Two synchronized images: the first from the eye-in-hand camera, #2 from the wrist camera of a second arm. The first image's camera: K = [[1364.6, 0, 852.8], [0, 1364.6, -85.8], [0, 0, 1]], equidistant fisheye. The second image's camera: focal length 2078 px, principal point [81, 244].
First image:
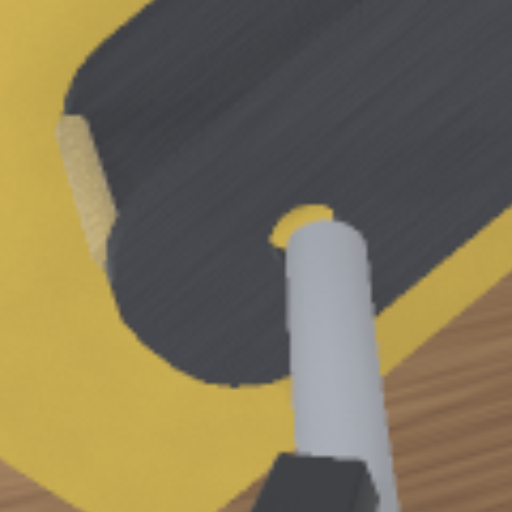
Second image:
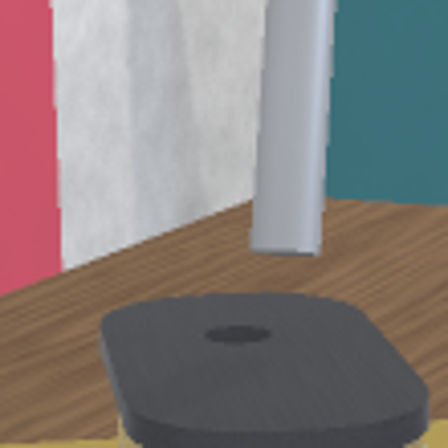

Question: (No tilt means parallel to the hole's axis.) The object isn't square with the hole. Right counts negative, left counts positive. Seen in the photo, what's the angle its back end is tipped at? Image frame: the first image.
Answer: 17°
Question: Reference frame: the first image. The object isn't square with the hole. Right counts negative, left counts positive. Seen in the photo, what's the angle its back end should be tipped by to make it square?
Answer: -17°
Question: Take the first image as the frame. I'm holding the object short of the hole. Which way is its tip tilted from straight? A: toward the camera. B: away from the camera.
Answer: B
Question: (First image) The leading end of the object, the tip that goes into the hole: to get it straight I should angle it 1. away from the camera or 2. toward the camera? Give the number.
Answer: 2
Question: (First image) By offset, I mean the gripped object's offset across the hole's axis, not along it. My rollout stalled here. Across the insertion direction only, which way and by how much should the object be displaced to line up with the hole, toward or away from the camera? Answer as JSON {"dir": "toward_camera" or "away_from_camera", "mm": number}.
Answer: {"dir": "away_from_camera", "mm": 7.1}
